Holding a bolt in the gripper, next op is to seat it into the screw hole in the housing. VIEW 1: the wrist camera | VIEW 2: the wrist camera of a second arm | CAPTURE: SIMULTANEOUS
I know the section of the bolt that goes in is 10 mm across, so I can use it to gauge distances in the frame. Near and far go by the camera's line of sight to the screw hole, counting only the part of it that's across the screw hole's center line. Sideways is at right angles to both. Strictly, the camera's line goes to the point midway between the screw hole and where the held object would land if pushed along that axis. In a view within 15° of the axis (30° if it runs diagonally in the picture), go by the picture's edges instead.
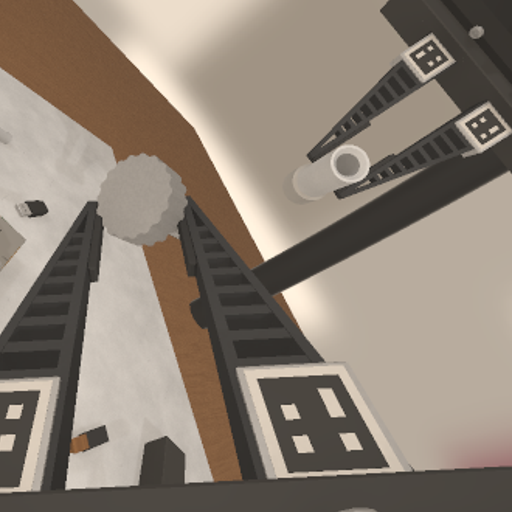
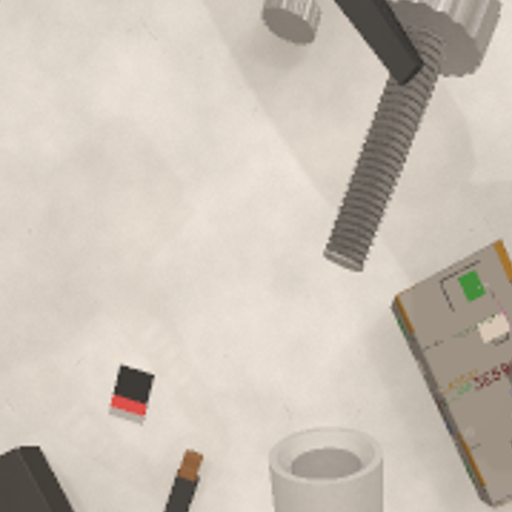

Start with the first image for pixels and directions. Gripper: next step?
Swing the bolt's back end 22° down in the image and 27° away from the camera, pivoting on its leading end. Move the bolt 0.55 cm up in the image and 7.01 cm away from the camera. Then slide it straight in.
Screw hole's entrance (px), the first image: (350, 163)
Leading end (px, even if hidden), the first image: (208, 240)
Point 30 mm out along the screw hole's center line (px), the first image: (402, 138)
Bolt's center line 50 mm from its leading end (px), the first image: (140, 200)
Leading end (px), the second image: (342, 263)
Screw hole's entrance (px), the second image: (325, 453)
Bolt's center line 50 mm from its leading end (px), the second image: (436, 15)
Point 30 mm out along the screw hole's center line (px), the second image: (311, 223)
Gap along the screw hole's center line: 0.81 cm
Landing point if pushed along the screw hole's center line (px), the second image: (343, 300)
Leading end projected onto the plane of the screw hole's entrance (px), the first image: (204, 241)
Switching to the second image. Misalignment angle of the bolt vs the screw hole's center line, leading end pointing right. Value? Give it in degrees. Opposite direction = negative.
-25
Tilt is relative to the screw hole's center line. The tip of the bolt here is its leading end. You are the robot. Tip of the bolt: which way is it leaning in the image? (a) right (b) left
b
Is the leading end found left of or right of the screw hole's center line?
Right
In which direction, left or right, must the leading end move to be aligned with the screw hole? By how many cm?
Left, 0.44 cm
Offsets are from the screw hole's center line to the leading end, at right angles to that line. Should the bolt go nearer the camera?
Yes
